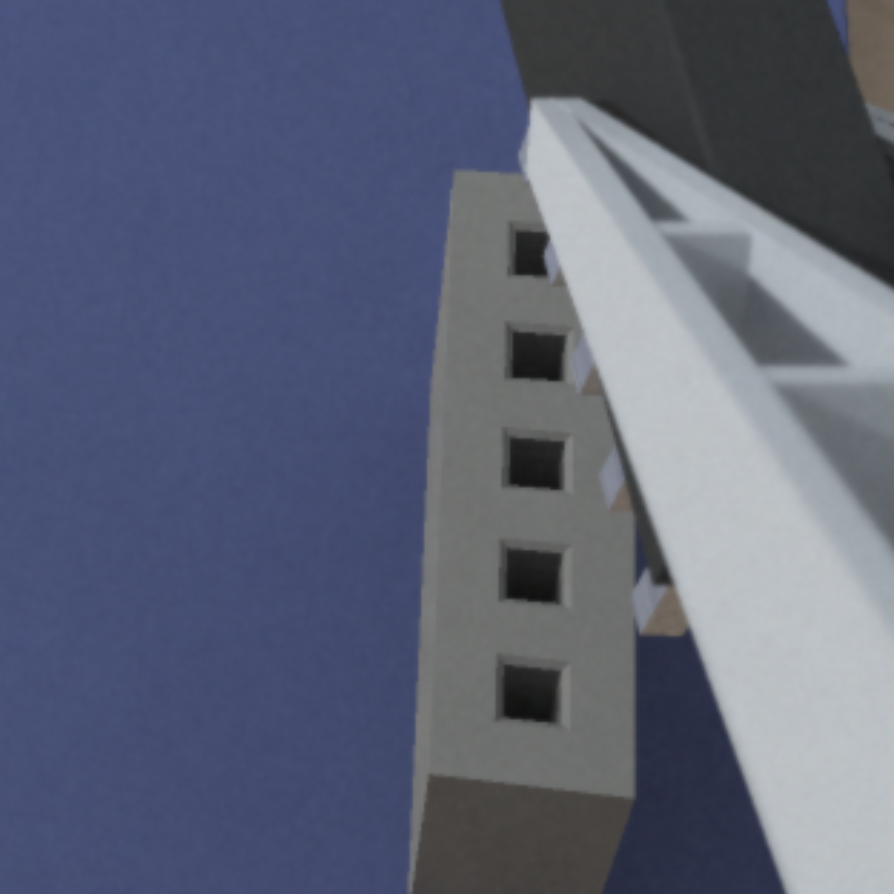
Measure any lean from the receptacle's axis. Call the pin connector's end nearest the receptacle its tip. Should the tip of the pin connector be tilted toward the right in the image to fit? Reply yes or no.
yes
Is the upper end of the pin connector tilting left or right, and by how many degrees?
Right, 8 degrees
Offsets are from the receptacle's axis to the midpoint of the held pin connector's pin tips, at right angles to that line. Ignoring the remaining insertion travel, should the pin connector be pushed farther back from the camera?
Yes.
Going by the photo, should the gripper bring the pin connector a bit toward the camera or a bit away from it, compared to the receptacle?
A bit away from the camera, 2.1 mm.
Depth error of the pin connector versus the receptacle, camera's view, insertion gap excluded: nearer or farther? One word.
nearer
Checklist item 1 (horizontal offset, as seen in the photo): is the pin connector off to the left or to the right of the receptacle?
Right
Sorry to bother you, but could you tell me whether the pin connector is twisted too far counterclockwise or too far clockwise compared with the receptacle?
Counterclockwise
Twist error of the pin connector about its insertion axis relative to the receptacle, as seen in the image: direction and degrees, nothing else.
counterclockwise 11°
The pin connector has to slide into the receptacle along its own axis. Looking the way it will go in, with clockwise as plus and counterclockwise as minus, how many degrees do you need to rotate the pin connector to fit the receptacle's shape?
+11°
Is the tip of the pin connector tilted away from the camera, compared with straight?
No
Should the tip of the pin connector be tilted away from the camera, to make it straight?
Yes
